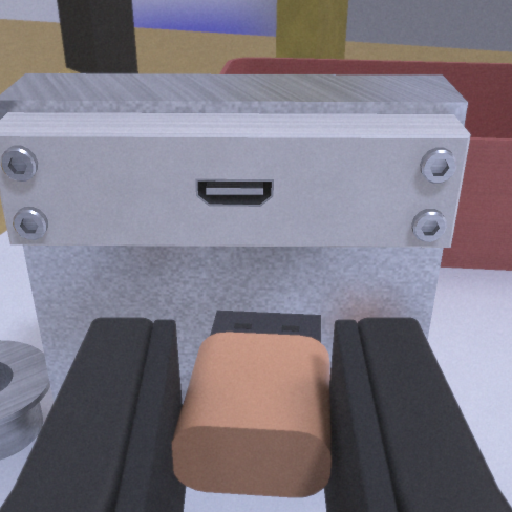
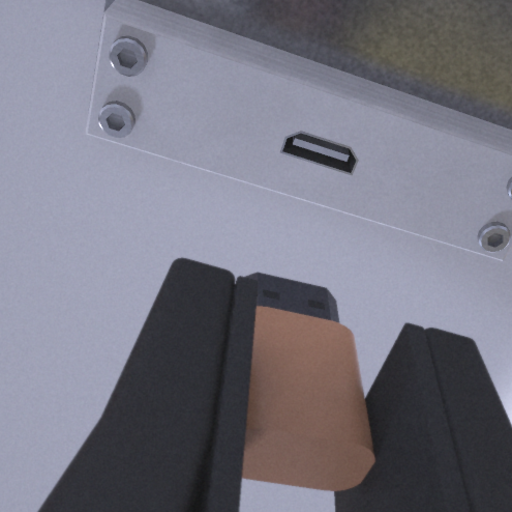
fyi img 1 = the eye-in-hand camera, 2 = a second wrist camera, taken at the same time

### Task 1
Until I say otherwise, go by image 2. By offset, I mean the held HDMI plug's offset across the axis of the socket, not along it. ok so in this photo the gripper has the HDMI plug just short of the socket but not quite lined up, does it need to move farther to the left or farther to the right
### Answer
farther to the right
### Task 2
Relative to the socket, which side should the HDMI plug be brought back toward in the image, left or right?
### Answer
Right
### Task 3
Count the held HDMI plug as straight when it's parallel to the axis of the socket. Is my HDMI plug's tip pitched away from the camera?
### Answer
No.
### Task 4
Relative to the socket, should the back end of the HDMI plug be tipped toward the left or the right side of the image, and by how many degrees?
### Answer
Toward the left side, 3.3 degrees
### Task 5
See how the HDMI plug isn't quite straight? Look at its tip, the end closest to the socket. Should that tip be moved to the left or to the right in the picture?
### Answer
Right
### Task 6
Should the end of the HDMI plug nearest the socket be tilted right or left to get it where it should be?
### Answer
right
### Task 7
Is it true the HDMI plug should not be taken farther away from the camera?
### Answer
No
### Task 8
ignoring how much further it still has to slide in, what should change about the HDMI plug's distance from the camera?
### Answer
make it farther
